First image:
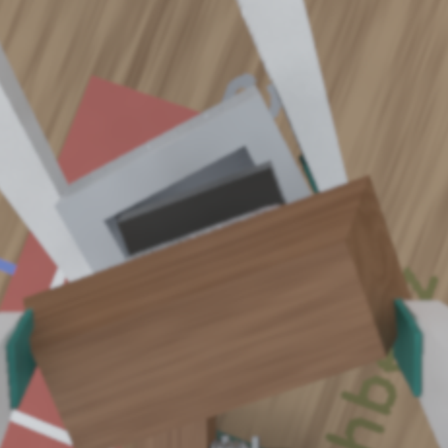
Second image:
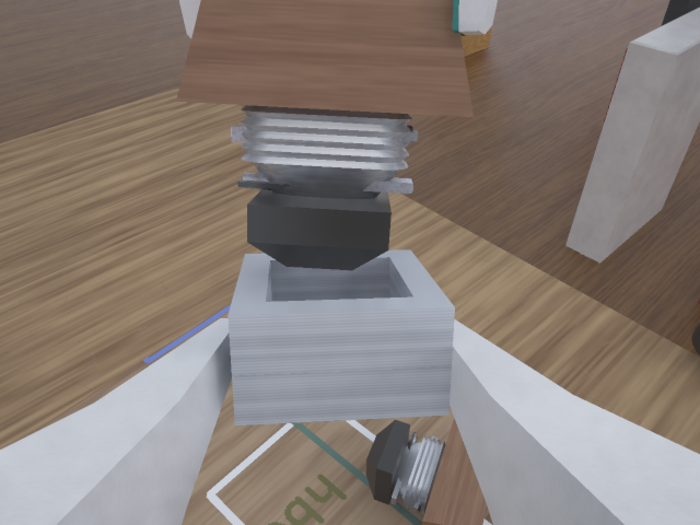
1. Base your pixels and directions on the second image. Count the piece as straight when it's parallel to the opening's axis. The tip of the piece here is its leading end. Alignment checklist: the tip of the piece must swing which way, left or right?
right
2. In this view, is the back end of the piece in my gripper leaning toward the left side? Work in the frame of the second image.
No
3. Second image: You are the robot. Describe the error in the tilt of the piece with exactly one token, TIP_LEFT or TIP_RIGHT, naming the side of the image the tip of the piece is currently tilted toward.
TIP_LEFT
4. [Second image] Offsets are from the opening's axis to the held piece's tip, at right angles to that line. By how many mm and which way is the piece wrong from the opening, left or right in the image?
2.9 mm left
